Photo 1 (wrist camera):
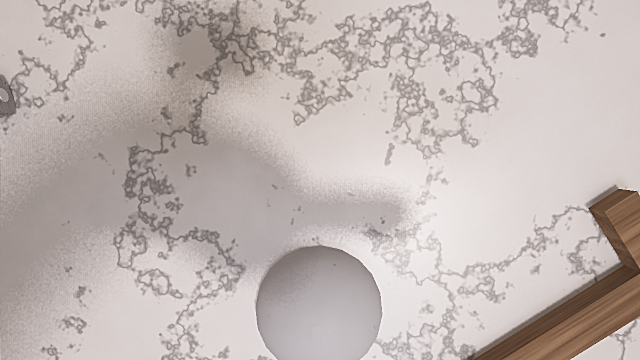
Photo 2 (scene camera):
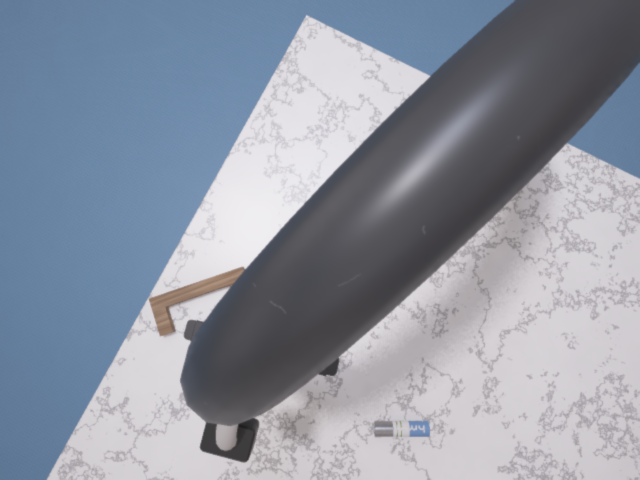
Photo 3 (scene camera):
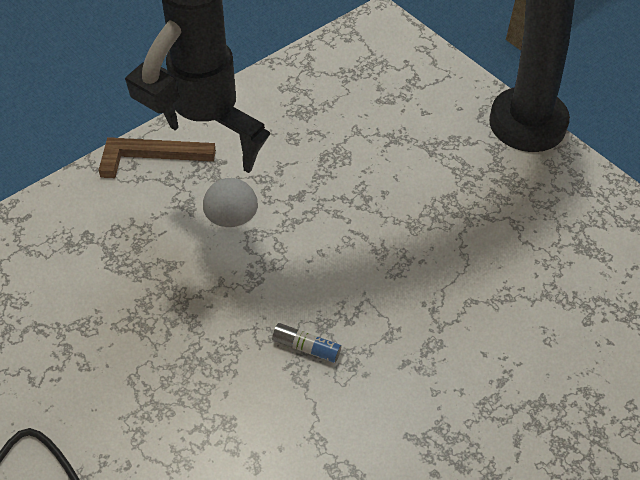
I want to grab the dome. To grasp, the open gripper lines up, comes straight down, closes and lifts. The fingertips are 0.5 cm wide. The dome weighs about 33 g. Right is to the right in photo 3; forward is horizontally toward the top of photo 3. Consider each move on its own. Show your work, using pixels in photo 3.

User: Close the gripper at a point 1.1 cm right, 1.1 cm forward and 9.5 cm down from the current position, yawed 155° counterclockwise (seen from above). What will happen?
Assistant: Open fingertips: (212, 173) and (247, 229)
Their height above the table: 1.0 cm
Way in: clear.
The fingers overlap it by 2.0 cm from their tips.
Width at the pads: 5.5 cm
Once gripped, the pads press on it about 20° from head-on.
Weight: about 33 g
Center of mass: (229, 198), 0.2 cm horizontally from the middle of where it's gripped
The pads can hold that.
Answer: It's held firmly, and lifts cleanly.

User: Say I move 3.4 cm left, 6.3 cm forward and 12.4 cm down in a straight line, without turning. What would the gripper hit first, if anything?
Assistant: Path of the gripper's tip: (210, 149) to (193, 181)
Height above the table: 10.5 cm to -1.9 cm
After 8.6 cm, a finger hits the dome at (230, 189).
Answer: The dome
